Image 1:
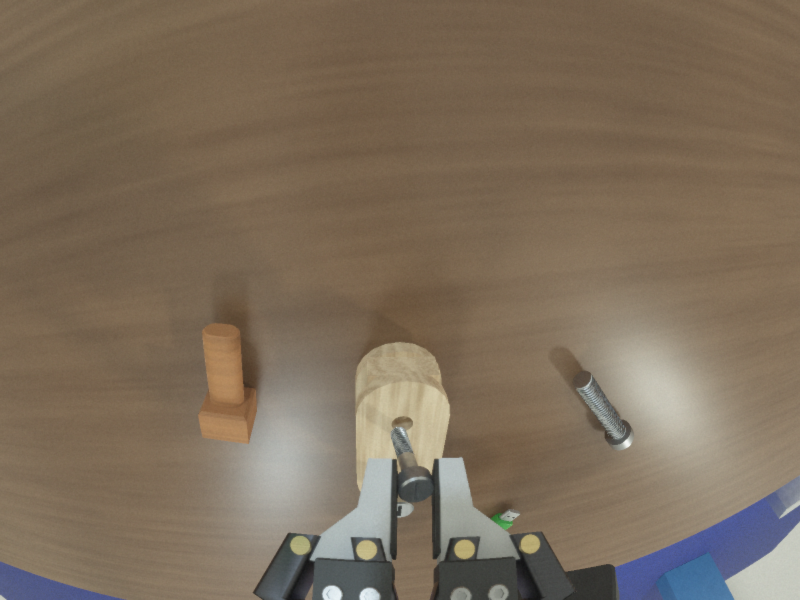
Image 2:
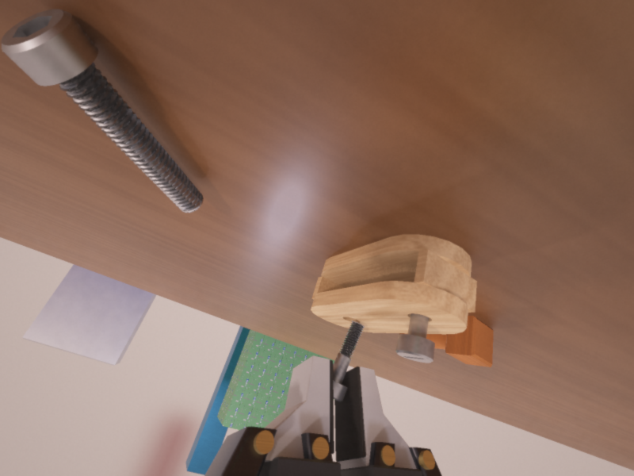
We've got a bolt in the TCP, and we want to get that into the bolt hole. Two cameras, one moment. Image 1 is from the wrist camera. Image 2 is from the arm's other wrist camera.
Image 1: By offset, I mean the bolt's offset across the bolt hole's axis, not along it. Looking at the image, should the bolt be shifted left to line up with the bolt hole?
No
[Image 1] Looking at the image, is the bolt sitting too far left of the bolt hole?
Yes
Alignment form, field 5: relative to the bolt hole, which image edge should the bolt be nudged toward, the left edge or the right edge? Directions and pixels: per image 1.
Right edge
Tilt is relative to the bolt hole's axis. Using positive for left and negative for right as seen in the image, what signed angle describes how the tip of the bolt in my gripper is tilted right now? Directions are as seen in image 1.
6.7°
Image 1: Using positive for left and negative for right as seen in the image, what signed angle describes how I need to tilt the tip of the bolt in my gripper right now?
-6.7°
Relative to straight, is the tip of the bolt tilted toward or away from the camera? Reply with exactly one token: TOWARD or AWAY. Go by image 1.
AWAY
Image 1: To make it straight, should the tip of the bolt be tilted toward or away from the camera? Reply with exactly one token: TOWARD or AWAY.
TOWARD
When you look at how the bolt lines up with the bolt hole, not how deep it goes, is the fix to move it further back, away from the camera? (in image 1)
No
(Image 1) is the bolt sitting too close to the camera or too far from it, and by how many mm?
too far from the camera, 2.7 mm
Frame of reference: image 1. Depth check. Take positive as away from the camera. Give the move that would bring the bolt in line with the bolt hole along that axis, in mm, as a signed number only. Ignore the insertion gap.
-2.7
